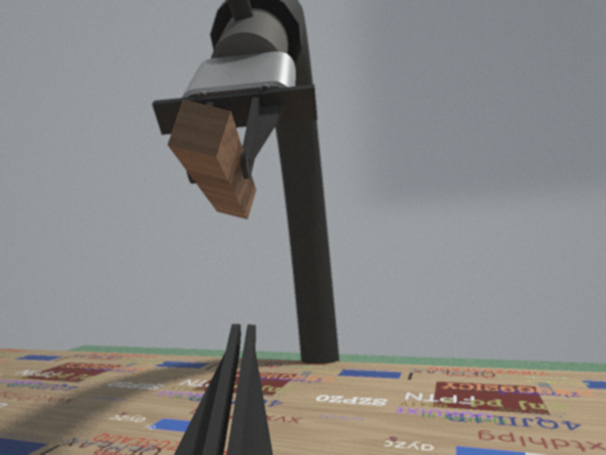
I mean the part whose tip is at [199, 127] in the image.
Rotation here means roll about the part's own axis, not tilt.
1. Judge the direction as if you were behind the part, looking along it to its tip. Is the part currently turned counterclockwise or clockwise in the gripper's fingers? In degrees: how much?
counterclockwise, 18°

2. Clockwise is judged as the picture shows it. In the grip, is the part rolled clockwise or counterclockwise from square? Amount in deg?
clockwise, 18°

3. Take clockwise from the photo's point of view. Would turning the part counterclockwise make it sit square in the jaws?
yes

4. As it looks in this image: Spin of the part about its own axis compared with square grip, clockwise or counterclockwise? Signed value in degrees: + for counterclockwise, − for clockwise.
-18

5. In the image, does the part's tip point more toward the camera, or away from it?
toward
